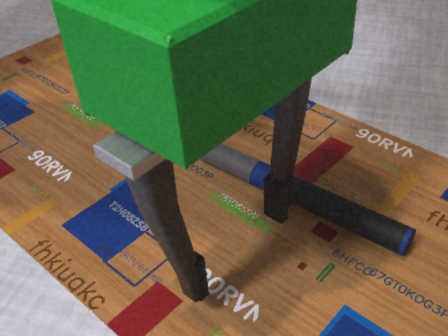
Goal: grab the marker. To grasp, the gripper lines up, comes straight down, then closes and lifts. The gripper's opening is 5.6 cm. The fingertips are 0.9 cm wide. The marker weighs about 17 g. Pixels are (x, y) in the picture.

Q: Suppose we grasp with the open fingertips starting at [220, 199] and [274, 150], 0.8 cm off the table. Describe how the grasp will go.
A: It's held firmly, and lifts cleanly.
